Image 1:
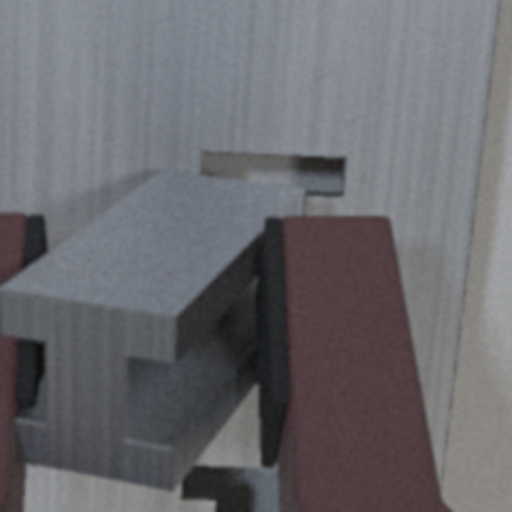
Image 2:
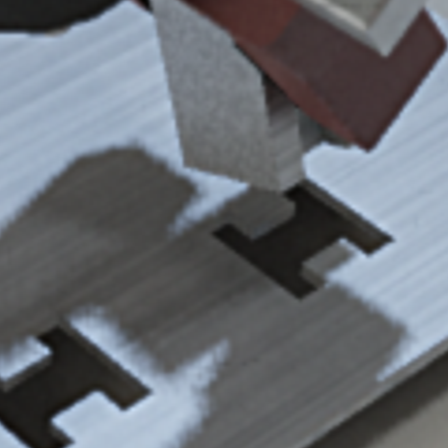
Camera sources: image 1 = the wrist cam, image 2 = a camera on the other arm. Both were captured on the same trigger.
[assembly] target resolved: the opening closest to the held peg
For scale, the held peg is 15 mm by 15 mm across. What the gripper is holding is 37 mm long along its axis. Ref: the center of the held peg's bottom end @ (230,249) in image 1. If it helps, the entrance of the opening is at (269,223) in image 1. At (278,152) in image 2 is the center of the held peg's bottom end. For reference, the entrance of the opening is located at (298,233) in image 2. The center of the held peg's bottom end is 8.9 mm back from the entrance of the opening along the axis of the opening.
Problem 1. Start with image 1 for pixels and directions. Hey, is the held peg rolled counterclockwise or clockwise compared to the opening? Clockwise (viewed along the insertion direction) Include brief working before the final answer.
Across its leading end, its midline runs from (161,239) to (302,259)
Matched to the opening, that would run from (162,237) to (301,261)
So it's rolled about 2° counterclockwise
=> Counterclockwise
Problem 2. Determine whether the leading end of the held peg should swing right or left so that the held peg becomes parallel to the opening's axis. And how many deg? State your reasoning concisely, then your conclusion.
Leading end at (230,249)
30 mm back along its center line: (117,359)
If it were straight, that would be at (247,375)
The difference has a component of 126.4 px left
At about 12.1 px/mm, that's 126.4 / 12.1 = 10.4 mm
Its tail end leans asin(10.4 / 30) = 20° that way, so its leading end points right
=> 20° left
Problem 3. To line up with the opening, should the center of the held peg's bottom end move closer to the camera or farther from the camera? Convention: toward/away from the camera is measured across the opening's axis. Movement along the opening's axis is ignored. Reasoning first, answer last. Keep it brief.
Image 1: leading end at (230,249), opening at (269,223)
Image 2: leading end at (278,152), opening at (298,233)
Let g be the gap along the axis, d the offset away from image 1's camera, and s the offset to the right in image 1
s ≈ -4.4 mm
In image 1 it looks 1.8 mm out along the axis: 0.34 g + 0.94 d + 0.04 s = 1.8
In image 2 it looks 8.5 mm out along the axis: 0.74 g - 0.6 d - 0.29 s = 8.5
Solving: g = 8.9 mm, d = -1.1 mm
=> Farther
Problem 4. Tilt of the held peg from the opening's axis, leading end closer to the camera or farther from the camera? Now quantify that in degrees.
5° farther
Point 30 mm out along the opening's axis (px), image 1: (293,335)
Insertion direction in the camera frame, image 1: [-0.01, -0.31, 0.95]
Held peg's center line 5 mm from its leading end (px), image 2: (271,112)
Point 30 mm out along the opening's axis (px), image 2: (330,18)
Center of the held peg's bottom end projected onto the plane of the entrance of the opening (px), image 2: (270,212)
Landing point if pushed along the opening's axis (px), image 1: (227,220)
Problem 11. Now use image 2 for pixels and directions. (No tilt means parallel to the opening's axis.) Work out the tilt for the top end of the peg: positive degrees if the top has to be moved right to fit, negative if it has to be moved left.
+16°
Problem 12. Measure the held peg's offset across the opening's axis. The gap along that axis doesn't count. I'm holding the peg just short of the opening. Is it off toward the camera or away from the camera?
It's off away from the camera.
